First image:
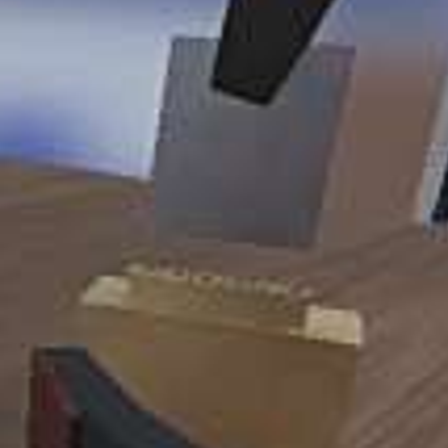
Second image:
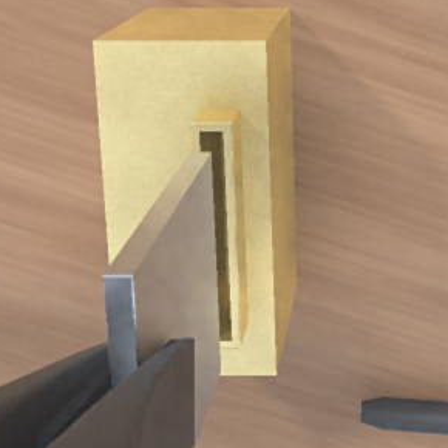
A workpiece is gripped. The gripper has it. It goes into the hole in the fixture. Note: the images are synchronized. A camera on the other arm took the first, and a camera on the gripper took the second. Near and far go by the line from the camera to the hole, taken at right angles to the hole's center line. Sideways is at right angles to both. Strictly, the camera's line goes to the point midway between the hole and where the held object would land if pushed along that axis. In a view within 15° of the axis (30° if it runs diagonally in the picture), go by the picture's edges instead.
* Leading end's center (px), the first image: (225, 239)
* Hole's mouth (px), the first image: (218, 280)
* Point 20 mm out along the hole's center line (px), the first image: (230, 217)
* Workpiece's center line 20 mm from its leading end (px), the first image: (237, 175)
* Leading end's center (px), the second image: (206, 264)
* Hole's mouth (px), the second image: (216, 239)
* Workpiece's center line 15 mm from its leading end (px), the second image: (191, 296)
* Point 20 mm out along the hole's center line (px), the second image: (197, 277)
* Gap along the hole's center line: 13 mm
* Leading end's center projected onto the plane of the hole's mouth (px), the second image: (217, 240)
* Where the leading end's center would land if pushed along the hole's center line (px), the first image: (217, 280)
